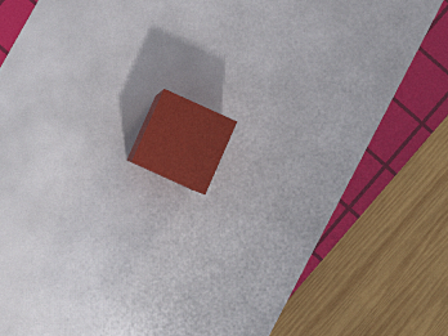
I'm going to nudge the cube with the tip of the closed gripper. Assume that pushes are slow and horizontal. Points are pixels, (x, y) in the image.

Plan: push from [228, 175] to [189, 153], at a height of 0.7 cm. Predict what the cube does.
It slides along with almost no turn.
